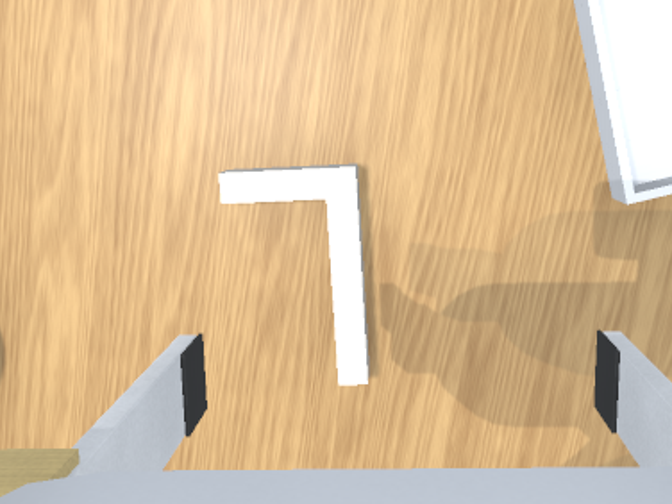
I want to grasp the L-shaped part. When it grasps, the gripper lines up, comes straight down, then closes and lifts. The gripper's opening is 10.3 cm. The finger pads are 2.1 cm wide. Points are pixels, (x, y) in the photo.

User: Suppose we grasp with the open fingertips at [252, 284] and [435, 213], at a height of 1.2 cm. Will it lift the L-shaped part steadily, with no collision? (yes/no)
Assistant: yes
